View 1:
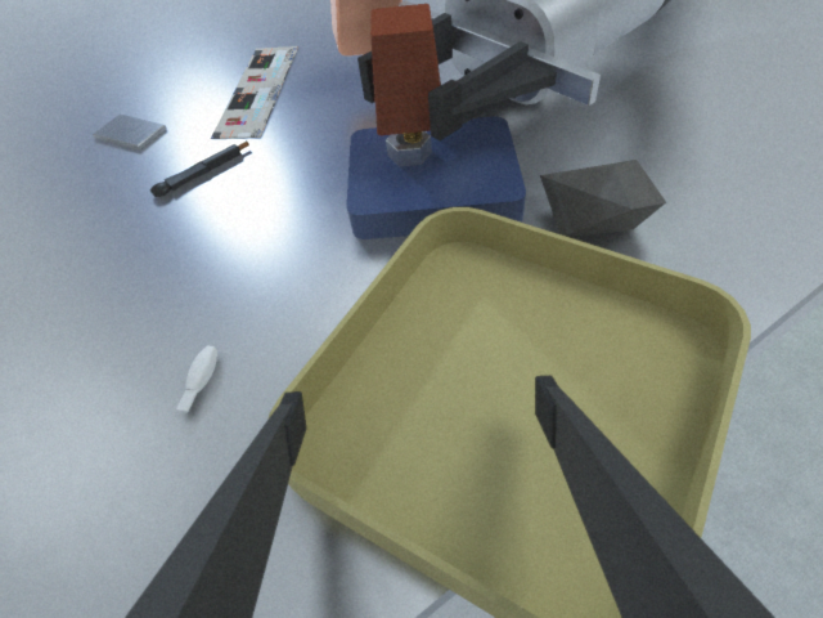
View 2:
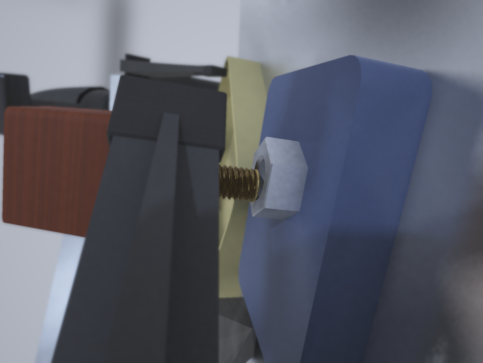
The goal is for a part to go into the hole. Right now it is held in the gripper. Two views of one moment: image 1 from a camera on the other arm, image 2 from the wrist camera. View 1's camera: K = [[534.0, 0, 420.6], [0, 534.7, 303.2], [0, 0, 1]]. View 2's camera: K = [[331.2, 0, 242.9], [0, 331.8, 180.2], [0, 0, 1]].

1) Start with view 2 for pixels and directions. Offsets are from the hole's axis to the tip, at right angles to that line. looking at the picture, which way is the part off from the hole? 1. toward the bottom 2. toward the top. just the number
1
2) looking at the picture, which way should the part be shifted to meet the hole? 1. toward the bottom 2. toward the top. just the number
2
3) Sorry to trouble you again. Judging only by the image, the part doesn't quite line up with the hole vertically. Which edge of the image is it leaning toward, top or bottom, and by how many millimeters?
Bottom, 2 mm
